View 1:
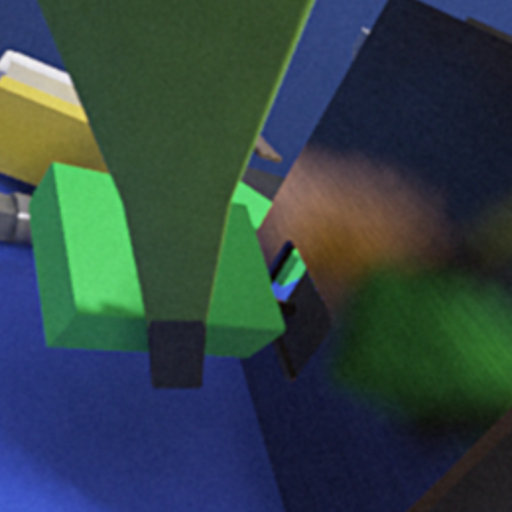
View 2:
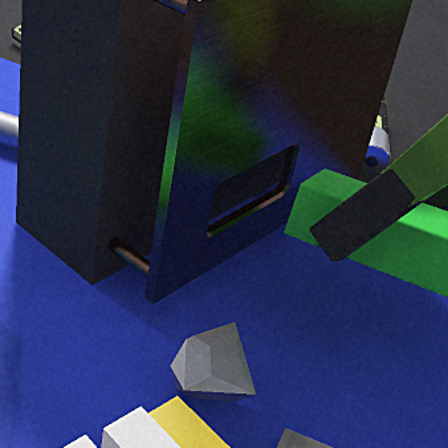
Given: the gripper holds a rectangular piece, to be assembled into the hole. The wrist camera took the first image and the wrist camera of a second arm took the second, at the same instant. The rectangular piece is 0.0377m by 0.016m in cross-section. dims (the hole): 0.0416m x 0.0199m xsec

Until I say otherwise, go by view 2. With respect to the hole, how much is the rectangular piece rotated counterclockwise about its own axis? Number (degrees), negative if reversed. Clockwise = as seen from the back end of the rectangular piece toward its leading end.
-22

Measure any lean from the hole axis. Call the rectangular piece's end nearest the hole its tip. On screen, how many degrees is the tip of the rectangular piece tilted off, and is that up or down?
11°, down

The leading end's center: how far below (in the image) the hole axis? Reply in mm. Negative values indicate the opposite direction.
-6

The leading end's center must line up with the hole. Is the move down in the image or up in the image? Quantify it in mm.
down, 6 mm

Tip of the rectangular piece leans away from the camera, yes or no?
No

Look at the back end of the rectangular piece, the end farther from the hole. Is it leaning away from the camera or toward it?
Away

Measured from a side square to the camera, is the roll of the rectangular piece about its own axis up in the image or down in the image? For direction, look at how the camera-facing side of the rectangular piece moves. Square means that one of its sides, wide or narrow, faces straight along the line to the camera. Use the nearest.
down

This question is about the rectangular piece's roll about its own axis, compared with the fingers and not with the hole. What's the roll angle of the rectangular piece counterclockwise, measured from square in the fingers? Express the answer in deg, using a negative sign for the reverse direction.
0

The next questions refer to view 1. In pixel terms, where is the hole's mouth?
(288, 306)

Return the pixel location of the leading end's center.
(245, 279)

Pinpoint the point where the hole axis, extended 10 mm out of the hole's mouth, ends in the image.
(257, 296)

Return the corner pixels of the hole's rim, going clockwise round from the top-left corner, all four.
(288, 239), (331, 324), (289, 383), (255, 292)

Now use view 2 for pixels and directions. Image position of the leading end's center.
(305, 199)

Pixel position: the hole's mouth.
(254, 189)

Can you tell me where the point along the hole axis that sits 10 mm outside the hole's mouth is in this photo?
(279, 204)

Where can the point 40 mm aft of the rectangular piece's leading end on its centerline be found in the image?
(439, 248)

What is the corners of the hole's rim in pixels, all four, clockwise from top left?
(217, 186), (299, 143), (287, 191), (207, 237)

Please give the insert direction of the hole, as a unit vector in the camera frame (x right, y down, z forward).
[-0.63, -0.44, 0.64]

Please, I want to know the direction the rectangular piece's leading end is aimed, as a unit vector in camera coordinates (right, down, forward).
[-0.84, -0.33, 0.44]

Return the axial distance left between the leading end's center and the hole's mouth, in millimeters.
17 mm

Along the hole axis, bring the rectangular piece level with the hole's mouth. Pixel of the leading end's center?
(262, 174)

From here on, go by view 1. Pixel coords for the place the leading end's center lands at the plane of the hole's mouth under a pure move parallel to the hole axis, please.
(300, 298)
